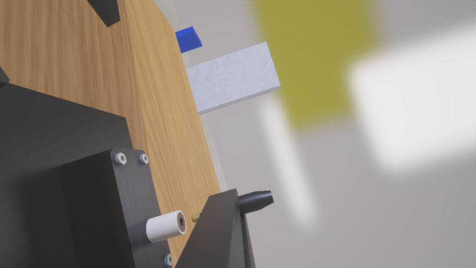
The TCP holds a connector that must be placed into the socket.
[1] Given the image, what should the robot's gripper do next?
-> It's lined up and straight, so push it straight in.
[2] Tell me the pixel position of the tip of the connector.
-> [192, 219]
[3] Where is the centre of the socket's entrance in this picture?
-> [181, 222]
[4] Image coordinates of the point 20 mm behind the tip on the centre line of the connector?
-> [232, 207]
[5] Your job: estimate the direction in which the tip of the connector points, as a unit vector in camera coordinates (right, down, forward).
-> [-0.95, 0.30, 0.08]
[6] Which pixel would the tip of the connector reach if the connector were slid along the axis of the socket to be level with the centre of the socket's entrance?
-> [181, 222]
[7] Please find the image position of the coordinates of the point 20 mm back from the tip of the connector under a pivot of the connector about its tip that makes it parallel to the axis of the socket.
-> [232, 207]
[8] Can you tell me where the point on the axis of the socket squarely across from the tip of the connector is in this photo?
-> [192, 218]
